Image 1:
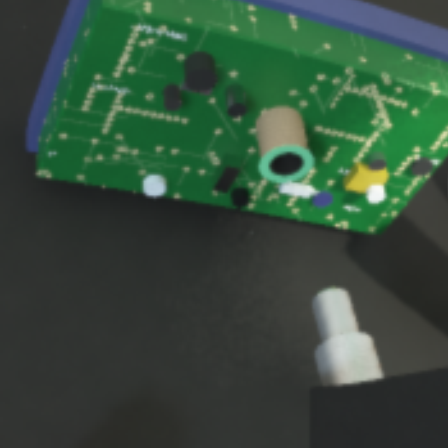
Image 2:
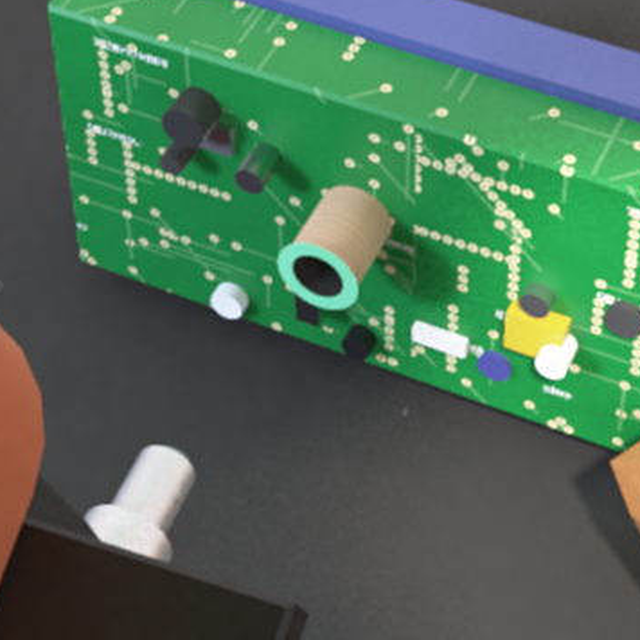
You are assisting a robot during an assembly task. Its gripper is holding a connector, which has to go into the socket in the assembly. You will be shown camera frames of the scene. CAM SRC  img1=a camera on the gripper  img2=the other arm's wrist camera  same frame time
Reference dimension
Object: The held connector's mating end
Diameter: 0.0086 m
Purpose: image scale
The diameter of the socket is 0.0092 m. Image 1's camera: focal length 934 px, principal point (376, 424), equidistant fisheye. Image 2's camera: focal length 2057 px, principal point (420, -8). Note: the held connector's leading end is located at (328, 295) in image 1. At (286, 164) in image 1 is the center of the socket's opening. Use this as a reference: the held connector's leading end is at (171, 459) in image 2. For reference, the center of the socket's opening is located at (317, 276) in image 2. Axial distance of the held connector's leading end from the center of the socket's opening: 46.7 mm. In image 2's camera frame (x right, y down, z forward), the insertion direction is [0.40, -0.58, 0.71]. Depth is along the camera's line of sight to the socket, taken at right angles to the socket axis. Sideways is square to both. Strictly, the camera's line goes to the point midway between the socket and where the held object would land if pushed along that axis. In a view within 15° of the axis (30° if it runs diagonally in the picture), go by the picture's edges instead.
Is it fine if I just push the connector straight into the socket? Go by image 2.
No. Tilt the connector's tail end 4 deg to the left and 2 deg further from the camera, pivoting on its leading end. Shift the connector 3.4 mm to the right and 7.5 mm further from the camera. Then push it straight in.

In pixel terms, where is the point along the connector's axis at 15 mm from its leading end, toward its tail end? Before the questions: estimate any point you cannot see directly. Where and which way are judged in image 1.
(344, 352)

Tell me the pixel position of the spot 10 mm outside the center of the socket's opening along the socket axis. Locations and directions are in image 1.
(291, 193)

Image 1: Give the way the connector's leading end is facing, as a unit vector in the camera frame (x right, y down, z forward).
[-0.25, -0.89, 0.38]

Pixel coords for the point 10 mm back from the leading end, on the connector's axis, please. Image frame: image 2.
(140, 514)

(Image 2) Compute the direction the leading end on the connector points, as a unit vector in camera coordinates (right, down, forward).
[0.33, -0.59, 0.73]

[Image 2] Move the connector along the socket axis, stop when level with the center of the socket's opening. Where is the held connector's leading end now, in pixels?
(315, 240)

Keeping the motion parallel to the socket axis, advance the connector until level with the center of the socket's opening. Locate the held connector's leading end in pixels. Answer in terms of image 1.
(299, 143)
